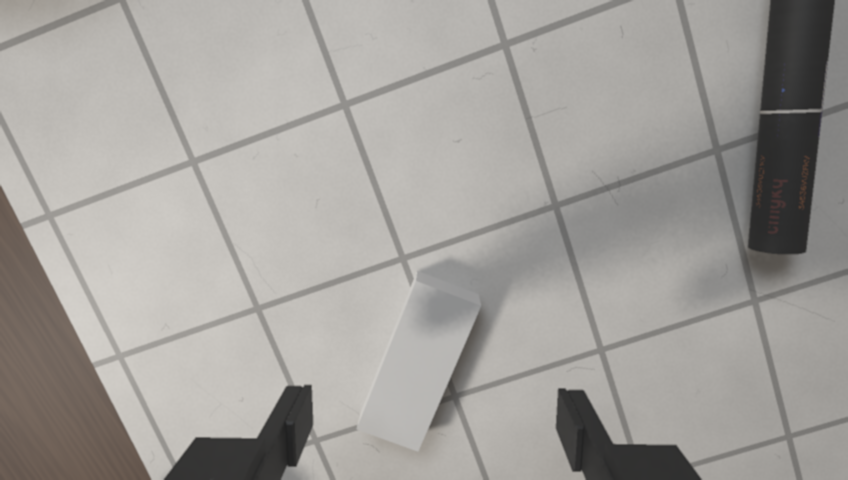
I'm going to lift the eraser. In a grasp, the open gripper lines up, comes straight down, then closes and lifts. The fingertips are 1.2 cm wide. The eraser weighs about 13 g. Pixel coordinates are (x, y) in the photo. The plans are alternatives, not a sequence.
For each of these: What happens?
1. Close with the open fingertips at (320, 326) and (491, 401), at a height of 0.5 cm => It's held firmly, and lifts cleanly.
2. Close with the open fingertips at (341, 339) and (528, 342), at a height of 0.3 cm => It's held firmly, and lifts cleanly.
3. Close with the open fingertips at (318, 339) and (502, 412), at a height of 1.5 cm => The fingers miss it, and close on air.
